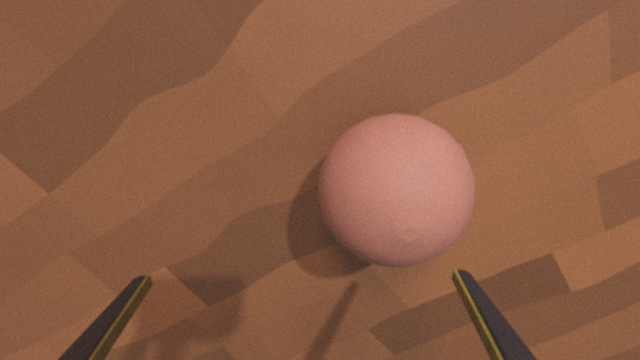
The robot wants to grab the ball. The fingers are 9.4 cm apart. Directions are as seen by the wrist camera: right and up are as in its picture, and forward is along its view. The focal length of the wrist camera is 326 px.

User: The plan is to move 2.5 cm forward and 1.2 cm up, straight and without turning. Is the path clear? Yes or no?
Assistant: No

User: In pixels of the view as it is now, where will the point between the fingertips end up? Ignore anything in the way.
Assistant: [304, 226]

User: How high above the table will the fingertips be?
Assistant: 2.7 cm

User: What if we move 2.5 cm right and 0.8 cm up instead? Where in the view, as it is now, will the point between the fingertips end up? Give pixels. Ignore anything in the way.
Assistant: [380, 251]
